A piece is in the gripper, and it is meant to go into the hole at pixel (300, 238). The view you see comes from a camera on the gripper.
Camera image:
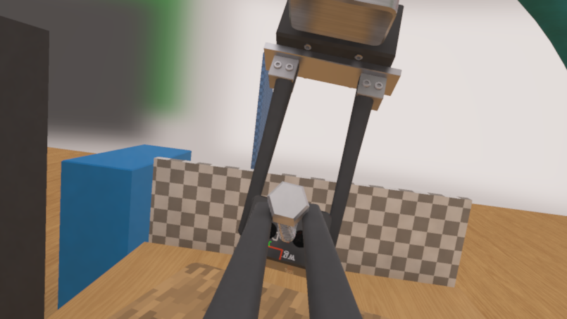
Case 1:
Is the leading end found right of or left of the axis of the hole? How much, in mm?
Left, 7 mm

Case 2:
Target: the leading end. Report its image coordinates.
[286, 233]

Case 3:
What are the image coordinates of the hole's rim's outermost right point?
[309, 238]

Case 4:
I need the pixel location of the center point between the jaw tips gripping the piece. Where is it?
[287, 207]

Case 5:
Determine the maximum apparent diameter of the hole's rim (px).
18 px

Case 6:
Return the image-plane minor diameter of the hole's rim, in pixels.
17 px

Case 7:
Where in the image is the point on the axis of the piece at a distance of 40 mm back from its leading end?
[287, 208]

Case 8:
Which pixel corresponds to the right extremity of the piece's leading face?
[295, 233]

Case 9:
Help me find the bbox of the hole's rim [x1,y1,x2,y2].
[292, 230, 309, 247]

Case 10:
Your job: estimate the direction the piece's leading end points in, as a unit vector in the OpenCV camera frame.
[0.00, 0.42, 0.91]

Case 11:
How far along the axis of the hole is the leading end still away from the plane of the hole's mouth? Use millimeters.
Hard to tell when looking along the axis: about 0 to 18 mm. A look from the side would help.

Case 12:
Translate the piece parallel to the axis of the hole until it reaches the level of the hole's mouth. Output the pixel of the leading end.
[286, 238]
